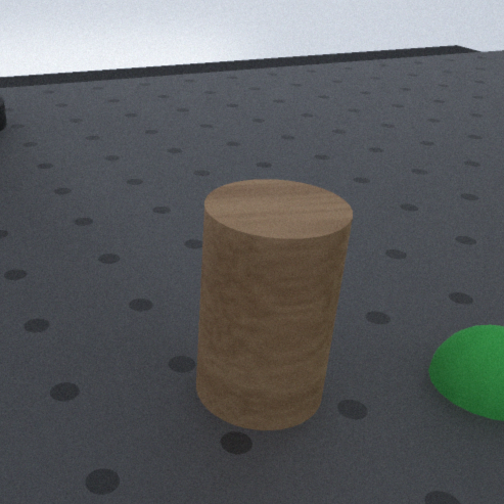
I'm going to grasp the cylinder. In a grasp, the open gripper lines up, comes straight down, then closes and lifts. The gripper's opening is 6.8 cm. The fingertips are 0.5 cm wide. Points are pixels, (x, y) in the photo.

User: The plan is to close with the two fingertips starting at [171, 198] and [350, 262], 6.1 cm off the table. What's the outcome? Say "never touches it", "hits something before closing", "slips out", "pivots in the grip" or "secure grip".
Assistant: secure grip
